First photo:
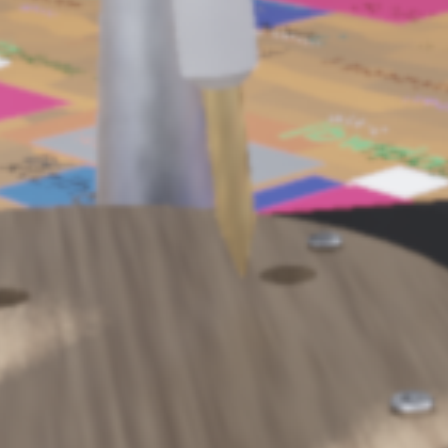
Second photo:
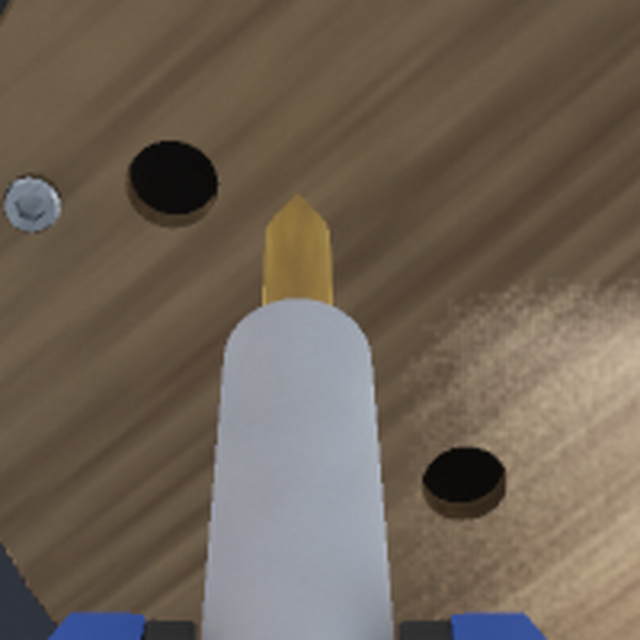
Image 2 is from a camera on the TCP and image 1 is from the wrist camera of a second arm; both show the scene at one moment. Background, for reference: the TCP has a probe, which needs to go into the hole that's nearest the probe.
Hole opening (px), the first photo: (288, 274)
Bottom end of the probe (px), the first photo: (242, 275)
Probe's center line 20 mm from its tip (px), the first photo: (225, 121)
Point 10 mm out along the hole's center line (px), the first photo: (285, 201)
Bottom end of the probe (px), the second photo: (297, 198)
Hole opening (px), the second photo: (171, 184)
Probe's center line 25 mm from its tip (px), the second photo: (297, 351)
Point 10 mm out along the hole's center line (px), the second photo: (160, 227)
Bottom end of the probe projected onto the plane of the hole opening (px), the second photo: (298, 185)
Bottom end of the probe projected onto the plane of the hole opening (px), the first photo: (243, 298)

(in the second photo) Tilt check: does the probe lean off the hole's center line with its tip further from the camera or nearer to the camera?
Nearer

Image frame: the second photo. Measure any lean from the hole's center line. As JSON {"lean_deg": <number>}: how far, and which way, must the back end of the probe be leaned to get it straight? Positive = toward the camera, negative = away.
{"lean_deg": 4}

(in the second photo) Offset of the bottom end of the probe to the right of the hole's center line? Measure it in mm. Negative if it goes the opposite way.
10.2

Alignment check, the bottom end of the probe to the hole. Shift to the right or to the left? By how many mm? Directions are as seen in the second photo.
10.2 mm left

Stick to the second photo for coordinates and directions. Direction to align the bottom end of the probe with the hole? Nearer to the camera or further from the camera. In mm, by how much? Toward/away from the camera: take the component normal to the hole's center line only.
1.5 mm further

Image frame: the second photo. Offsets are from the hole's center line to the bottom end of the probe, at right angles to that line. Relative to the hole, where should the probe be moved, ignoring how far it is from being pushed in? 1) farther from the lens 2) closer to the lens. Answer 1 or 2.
1

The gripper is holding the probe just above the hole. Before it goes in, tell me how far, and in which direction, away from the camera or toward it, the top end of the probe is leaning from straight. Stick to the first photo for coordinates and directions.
2 degrees, away from the camera

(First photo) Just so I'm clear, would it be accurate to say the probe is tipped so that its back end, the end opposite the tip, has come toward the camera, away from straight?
No
